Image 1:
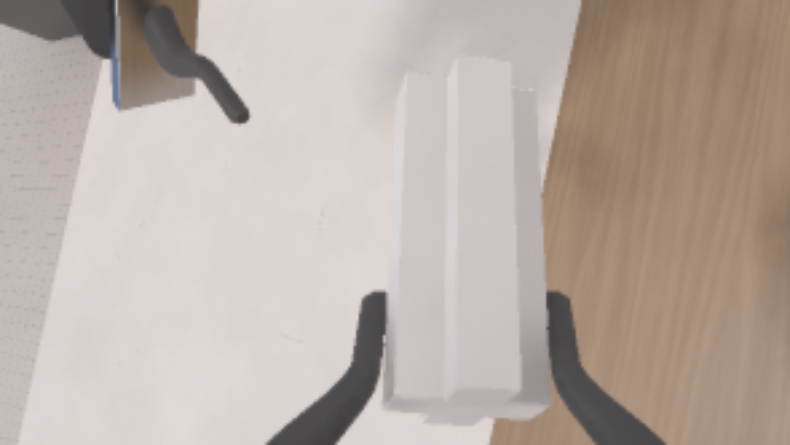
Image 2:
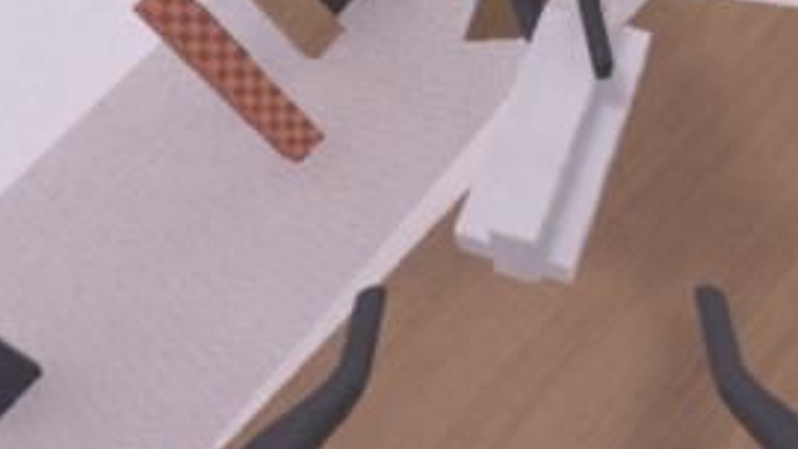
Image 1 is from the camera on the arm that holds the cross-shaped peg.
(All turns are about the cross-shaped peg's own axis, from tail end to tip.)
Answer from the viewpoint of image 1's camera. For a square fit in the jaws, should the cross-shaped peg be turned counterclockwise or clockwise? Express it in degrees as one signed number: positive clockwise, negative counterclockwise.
-16

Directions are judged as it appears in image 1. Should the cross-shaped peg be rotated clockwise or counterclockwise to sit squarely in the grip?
counterclockwise
